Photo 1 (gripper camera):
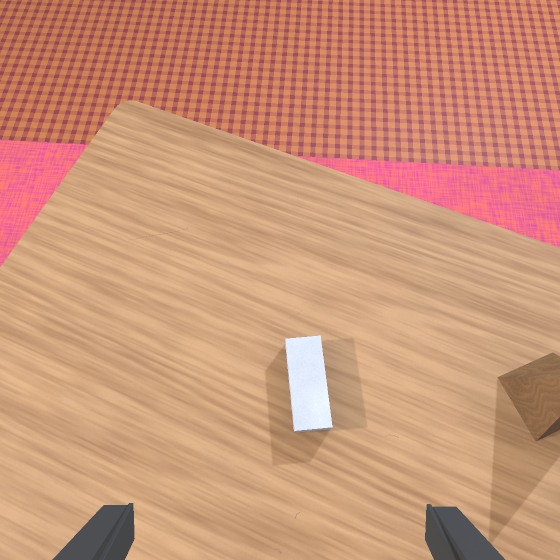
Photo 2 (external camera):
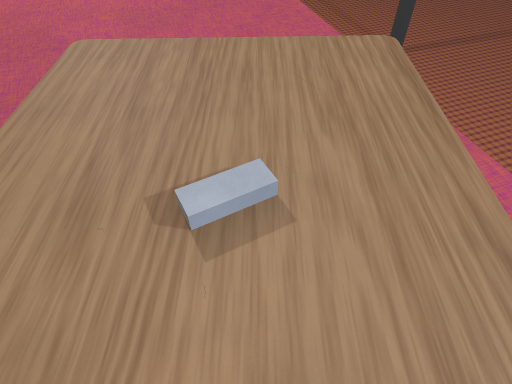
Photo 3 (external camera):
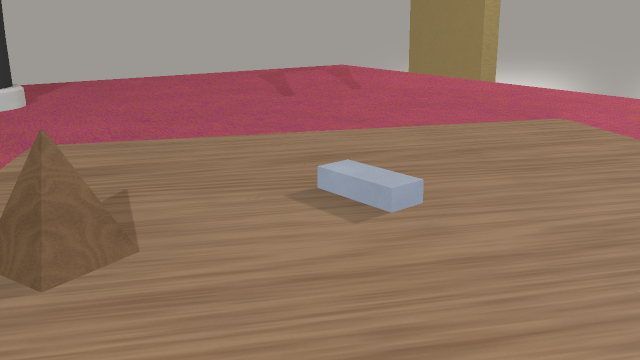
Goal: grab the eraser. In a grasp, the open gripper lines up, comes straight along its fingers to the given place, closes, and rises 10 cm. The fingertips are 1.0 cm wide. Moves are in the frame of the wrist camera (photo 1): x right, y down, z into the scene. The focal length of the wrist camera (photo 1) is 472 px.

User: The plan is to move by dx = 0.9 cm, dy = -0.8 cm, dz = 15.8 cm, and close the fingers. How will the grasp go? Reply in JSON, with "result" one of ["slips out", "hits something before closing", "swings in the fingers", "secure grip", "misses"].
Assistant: {"result": "secure grip"}
